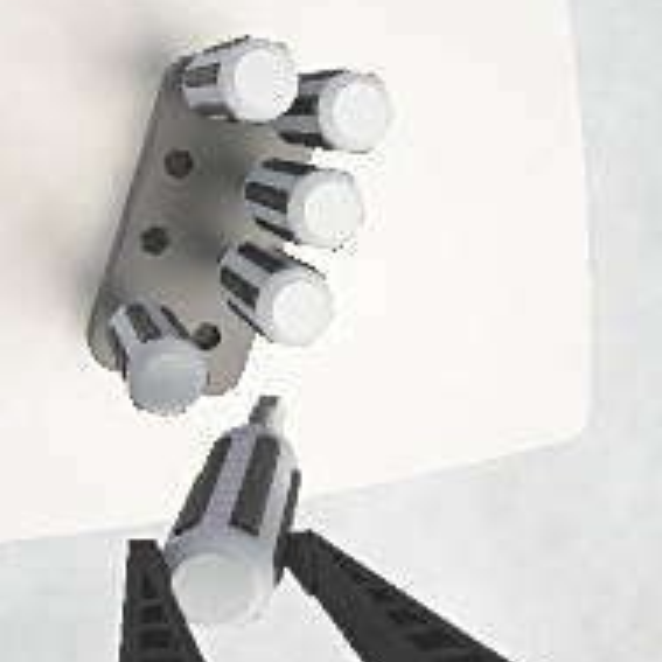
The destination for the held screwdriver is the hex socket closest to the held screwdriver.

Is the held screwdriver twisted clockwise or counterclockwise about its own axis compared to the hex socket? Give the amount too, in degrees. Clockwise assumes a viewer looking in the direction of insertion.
Hard to tell from this view: probably between 8° clockwise and 21° counterclockwise. A closer look or another angle would help.

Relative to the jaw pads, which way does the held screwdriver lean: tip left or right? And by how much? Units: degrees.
21° right

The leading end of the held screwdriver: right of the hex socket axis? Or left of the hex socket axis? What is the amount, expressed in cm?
0.07 cm right

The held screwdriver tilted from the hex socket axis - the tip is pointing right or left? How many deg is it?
20° right

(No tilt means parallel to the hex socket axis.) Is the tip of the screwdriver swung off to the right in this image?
Yes.

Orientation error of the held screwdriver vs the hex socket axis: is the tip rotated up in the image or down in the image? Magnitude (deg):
3° up

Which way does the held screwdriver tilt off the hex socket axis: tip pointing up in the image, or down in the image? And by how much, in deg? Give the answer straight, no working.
3° up

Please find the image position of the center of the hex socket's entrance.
(207, 337)

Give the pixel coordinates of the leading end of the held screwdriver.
(269, 409)

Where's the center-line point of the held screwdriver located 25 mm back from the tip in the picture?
(258, 447)

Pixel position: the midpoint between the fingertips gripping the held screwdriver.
(220, 551)

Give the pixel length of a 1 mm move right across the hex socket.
3.0

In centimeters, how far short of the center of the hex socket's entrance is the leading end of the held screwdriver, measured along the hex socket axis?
Hard to tell at this size: roughly 6.40 to 9.80 cm. A closer look would settle it.

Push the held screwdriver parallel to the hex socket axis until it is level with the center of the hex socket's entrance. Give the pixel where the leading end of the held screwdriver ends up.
(209, 338)

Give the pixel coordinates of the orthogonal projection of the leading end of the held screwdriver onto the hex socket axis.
(267, 407)
